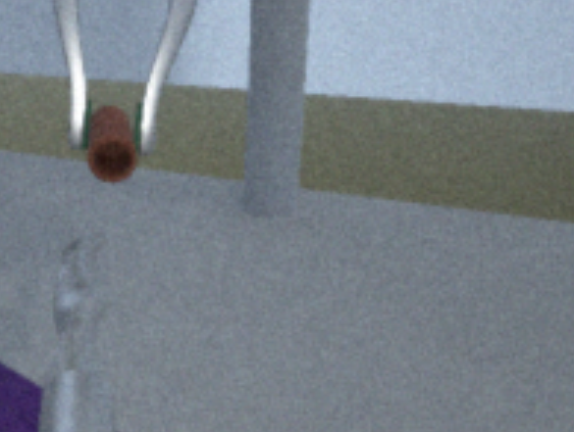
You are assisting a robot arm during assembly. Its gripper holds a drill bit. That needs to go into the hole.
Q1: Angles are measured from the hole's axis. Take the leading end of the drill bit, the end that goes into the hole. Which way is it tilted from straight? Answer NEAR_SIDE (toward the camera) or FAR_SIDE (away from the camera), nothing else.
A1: NEAR_SIDE
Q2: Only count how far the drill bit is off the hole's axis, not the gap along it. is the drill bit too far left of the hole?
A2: yes
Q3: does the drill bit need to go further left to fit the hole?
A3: no
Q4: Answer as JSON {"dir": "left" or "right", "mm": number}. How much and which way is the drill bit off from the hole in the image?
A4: {"dir": "left", "mm": 8.9}
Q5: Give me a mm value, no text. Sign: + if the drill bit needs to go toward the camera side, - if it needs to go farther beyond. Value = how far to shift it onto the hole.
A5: 5.4
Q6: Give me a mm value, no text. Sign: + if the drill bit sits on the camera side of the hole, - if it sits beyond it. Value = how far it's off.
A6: -5.4
